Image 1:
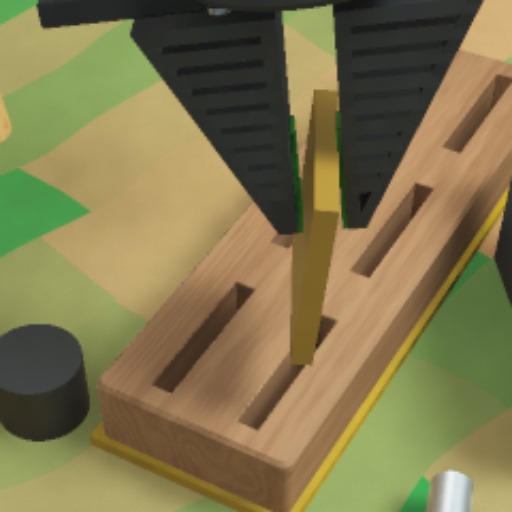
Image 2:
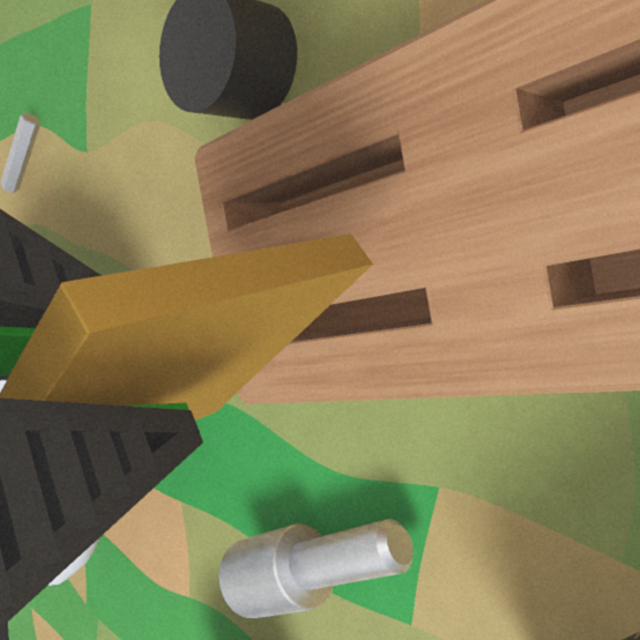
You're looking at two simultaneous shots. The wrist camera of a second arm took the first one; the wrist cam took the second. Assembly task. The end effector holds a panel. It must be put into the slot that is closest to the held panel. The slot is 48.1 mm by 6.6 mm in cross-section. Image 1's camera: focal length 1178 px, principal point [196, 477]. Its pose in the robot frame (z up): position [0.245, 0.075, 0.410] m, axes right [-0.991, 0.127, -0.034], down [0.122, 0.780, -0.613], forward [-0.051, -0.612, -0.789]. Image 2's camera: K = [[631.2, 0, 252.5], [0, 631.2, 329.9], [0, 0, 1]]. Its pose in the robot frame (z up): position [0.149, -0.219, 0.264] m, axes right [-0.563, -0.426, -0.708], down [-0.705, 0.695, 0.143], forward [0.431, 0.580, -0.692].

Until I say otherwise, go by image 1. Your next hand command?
Tilt the panel's rear end 5° left, pivoting on its leading end. Turn it 27° clockwise, as seen from its rear end. Shift the panel 3 mm left and 5 mm closer to the camera. Then slide it straight in.
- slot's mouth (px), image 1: [288, 368]
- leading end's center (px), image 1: [301, 302]
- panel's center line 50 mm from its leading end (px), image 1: [326, 149]
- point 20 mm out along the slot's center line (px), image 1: [290, 318]
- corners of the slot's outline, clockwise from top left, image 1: [317, 312], [337, 320], [257, 429], [236, 420]
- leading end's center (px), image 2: [275, 334]
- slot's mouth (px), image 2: [324, 321]
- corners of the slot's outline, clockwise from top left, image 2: [243, 320], [424, 287], [430, 323], [248, 347]
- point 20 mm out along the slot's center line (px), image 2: [256, 336]
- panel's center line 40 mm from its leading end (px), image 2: [80, 397]
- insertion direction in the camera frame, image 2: [0.71, -0.14, 0.69]
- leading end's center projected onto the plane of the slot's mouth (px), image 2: [347, 318]
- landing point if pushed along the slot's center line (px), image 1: [299, 355]
